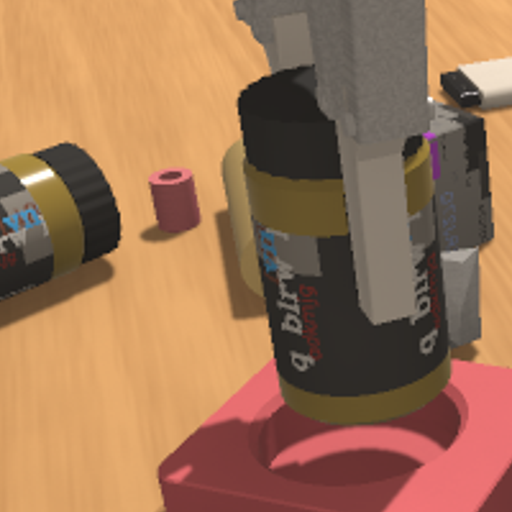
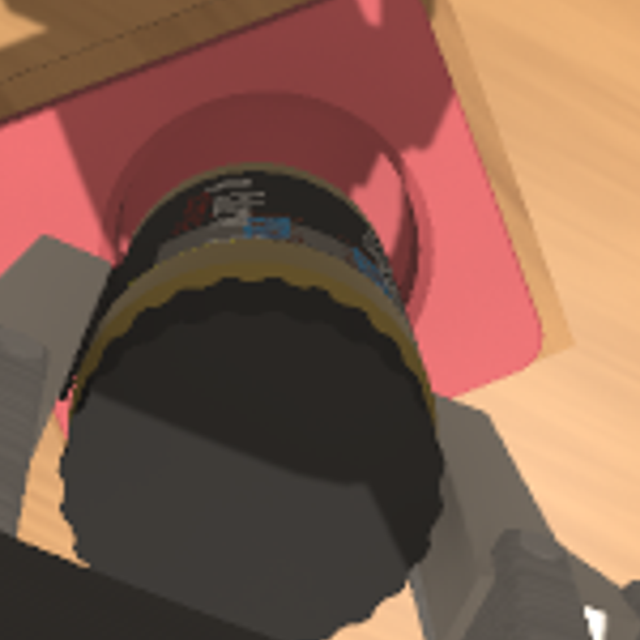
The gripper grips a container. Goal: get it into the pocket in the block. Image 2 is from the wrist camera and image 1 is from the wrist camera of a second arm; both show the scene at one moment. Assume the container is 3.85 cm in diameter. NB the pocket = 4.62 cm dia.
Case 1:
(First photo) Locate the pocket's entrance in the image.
[359, 421]
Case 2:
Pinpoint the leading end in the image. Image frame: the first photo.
[367, 384]
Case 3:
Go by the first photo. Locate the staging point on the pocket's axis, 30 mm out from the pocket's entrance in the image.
[342, 306]
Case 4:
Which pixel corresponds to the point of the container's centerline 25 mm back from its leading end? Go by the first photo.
[354, 286]
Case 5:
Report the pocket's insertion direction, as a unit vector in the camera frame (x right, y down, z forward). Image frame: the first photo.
[0.03, 0.88, 0.48]
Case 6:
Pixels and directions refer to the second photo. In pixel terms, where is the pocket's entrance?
[266, 256]
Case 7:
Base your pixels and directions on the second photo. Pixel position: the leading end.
[255, 290]
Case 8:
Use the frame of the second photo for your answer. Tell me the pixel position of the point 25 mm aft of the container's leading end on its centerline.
[254, 345]
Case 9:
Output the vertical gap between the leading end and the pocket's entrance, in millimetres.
9 mm
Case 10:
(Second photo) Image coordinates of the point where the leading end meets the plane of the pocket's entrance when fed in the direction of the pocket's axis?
[255, 273]
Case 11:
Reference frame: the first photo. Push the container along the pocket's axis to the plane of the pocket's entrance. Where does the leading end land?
[372, 418]
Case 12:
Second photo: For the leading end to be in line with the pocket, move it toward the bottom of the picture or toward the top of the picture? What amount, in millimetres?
up, 3 mm
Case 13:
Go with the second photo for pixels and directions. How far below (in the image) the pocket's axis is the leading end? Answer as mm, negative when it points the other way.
3
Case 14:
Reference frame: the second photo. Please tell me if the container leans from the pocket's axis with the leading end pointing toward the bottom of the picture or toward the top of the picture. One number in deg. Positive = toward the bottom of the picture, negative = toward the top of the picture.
0
